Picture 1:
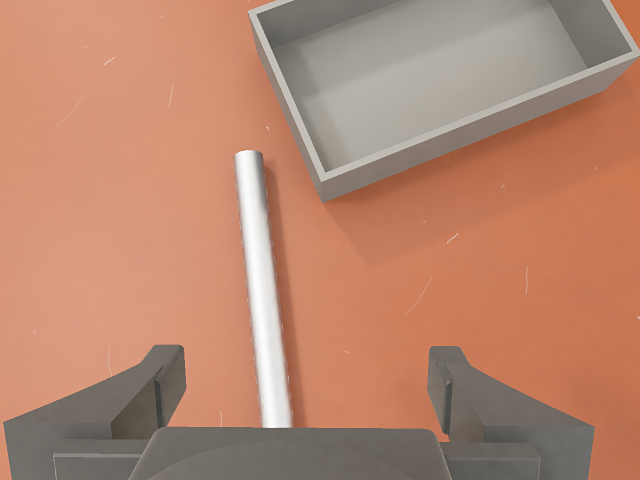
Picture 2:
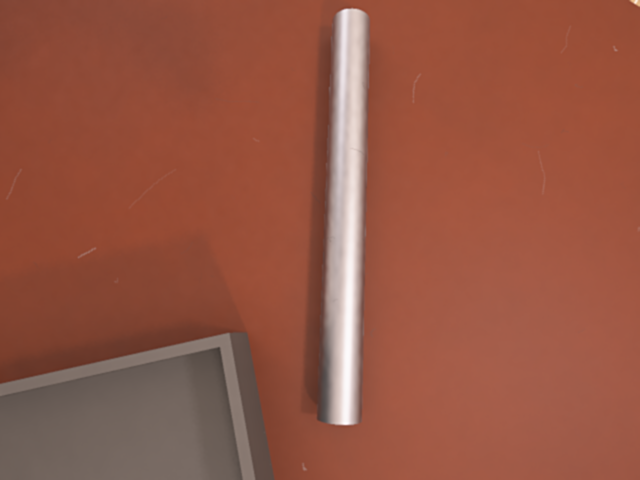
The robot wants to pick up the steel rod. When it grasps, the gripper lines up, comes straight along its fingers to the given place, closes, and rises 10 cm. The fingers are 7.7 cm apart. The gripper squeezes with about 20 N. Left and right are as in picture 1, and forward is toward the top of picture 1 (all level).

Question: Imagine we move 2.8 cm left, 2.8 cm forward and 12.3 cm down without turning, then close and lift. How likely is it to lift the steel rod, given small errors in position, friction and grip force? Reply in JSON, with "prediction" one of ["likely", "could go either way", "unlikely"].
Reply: {"prediction": "could go either way"}

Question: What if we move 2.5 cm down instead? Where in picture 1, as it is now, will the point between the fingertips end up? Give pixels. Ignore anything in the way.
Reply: (308, 366)

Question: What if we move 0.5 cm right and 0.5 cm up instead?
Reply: (321, 369)

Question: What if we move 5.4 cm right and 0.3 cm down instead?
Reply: (472, 368)

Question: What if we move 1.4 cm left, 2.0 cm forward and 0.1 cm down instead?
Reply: (264, 306)

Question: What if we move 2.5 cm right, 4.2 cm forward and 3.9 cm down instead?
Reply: (370, 259)

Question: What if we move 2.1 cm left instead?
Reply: (239, 368)

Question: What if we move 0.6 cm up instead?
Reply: (305, 371)
